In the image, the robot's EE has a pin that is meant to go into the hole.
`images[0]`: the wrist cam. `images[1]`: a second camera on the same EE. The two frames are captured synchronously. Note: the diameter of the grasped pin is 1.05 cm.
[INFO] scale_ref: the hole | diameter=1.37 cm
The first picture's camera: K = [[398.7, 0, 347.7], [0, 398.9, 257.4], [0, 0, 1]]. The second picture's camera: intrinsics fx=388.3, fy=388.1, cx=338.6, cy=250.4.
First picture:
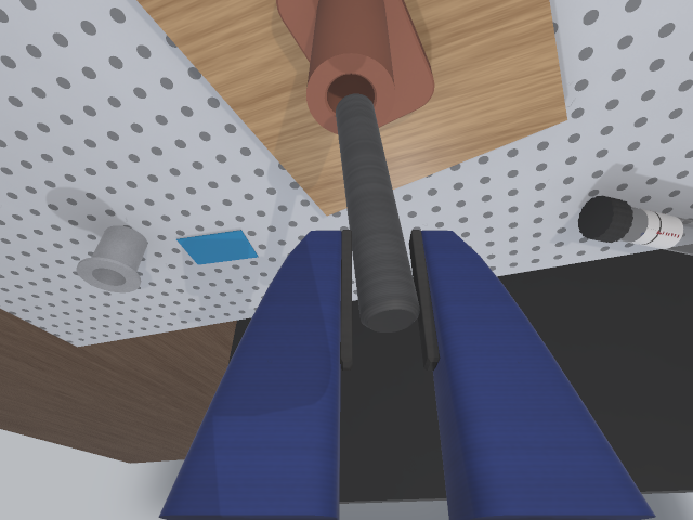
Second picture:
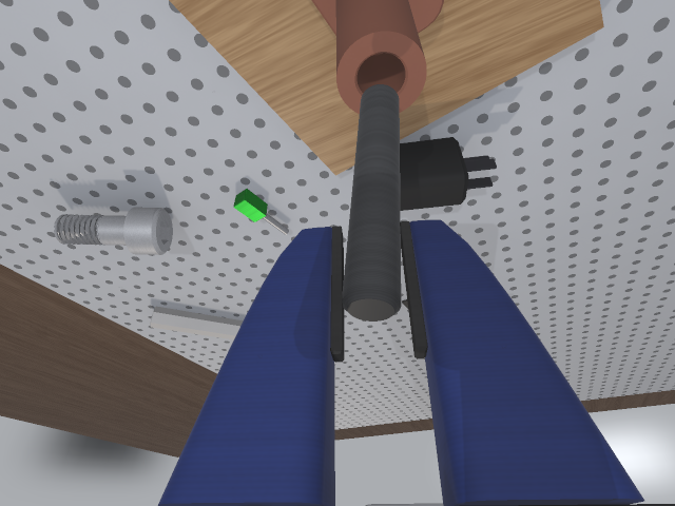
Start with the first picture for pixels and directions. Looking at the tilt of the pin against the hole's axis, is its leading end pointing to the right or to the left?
Left
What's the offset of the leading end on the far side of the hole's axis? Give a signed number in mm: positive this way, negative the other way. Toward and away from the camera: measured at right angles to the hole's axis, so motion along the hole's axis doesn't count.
-1.6
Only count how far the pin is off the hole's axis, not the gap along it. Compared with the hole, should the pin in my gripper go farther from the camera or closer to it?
It should go farther from the camera.
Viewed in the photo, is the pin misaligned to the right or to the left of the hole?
Right
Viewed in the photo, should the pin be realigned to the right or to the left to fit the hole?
Left
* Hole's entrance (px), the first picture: [350, 98]
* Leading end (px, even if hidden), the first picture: [354, 109]
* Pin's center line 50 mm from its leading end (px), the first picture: [379, 254]
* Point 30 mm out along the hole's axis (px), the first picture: [350, 167]
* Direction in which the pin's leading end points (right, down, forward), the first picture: [-0.09, -0.79, 0.61]
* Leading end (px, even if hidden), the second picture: [379, 99]
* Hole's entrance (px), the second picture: [381, 78]
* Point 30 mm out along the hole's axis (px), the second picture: [390, 145]
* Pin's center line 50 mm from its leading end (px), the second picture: [373, 244]
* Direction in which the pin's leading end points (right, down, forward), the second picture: [0.09, -0.80, 0.60]
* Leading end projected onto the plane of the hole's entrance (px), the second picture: [377, 84]
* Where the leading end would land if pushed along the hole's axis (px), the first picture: [354, 93]
